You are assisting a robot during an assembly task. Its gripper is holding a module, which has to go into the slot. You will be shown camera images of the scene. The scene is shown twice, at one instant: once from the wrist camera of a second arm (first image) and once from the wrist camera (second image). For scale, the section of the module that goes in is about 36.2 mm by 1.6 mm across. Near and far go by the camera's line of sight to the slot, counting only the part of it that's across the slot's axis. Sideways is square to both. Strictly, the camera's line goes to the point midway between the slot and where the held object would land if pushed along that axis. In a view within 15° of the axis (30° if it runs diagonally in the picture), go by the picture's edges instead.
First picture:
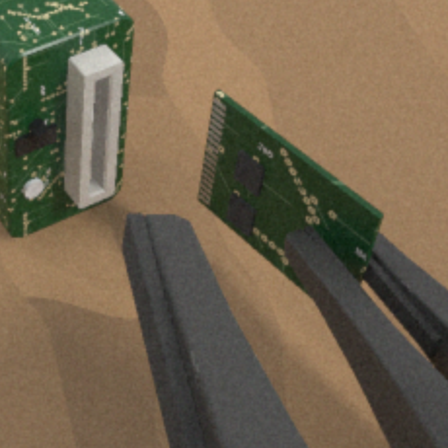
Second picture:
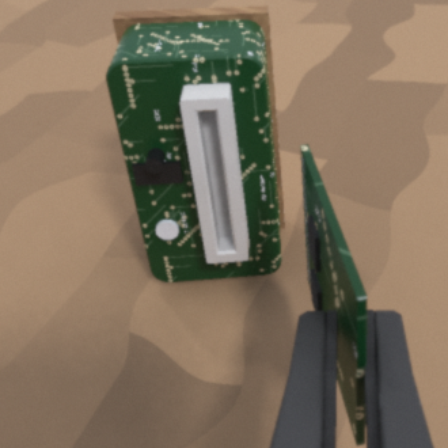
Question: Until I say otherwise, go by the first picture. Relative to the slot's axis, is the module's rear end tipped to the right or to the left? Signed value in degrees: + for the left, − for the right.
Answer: -7
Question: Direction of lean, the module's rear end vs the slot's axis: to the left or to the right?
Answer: Right
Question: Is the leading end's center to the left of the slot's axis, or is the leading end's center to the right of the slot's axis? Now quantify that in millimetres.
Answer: Right, 17.3 mm
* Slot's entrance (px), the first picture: [100, 139]
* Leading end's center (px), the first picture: [207, 146]
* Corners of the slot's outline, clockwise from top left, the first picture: [96, 82], [111, 76], [103, 190], [90, 196]
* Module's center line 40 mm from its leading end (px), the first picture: [347, 260]
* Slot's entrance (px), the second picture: [217, 187]
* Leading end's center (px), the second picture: [307, 216]
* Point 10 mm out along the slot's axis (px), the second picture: [214, 213]
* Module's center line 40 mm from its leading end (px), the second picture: [355, 360]
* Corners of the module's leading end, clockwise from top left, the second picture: [300, 144], [308, 143], [314, 278], [307, 280]
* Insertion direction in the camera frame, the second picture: [-0.12, -0.57, 0.81]
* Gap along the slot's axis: 14.2 mm
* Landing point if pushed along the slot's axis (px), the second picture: [304, 179]
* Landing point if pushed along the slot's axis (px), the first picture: [171, 108]
